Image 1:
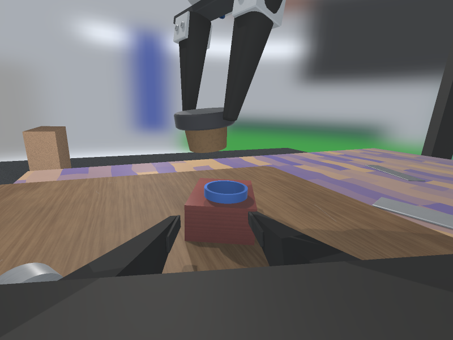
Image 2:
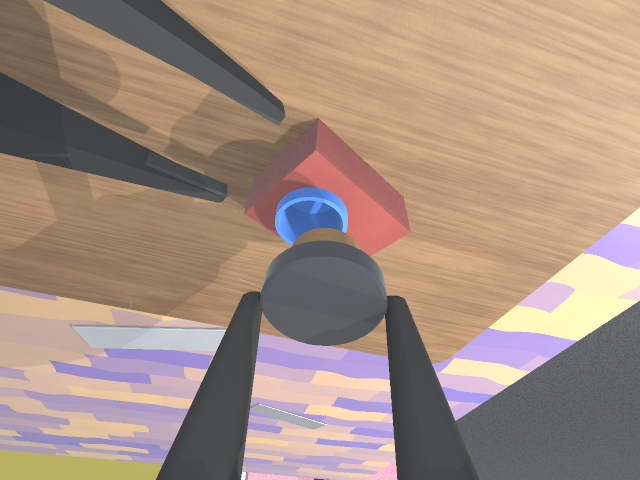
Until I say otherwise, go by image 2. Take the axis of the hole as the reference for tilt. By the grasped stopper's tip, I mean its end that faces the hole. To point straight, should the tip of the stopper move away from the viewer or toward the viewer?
toward

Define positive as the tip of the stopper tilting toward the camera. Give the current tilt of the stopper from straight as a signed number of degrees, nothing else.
-9

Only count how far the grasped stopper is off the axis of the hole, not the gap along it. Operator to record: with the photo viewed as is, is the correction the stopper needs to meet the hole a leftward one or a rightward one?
Leftward

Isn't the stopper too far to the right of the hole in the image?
Yes

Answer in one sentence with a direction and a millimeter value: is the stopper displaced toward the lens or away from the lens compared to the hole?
It is displaced 13 mm toward the lens.

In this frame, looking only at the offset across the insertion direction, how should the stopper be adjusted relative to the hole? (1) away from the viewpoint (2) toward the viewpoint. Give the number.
1

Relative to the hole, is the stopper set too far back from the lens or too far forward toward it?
Too far forward toward the lens, 13 mm.
